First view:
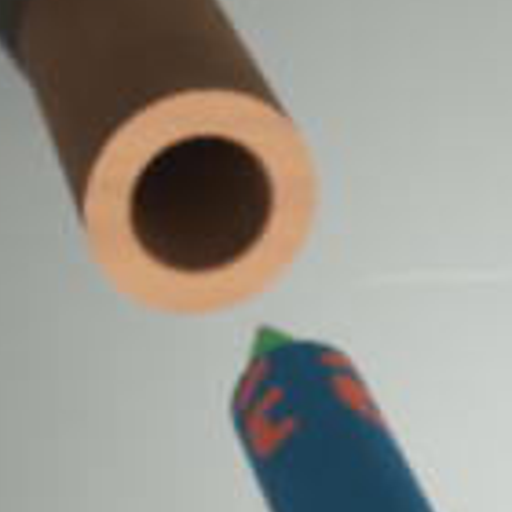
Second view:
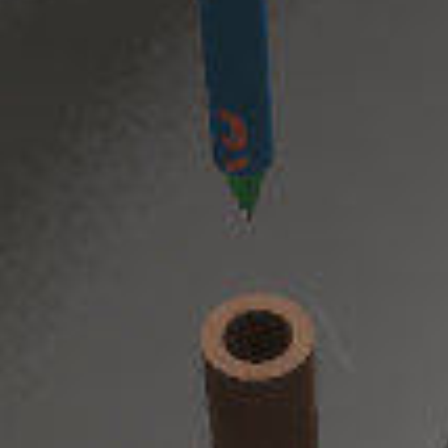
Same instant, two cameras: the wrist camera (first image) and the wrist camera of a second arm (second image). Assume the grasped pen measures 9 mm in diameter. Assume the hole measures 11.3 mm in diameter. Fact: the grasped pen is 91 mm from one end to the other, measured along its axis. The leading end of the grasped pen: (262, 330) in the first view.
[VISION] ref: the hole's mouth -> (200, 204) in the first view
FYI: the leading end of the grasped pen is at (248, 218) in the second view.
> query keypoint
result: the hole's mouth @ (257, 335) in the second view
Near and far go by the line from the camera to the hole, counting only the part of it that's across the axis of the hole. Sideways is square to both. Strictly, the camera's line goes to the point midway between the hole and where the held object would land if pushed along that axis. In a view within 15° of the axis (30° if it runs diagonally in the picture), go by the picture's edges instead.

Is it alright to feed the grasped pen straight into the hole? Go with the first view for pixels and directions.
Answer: Yes. It's lined up and straight, so push it straight in.
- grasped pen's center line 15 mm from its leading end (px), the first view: (303, 415)
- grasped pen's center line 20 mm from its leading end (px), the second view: (240, 118)
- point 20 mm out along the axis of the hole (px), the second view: (250, 249)
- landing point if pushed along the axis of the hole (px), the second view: (257, 335)
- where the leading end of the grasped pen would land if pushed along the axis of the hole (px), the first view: (201, 204)
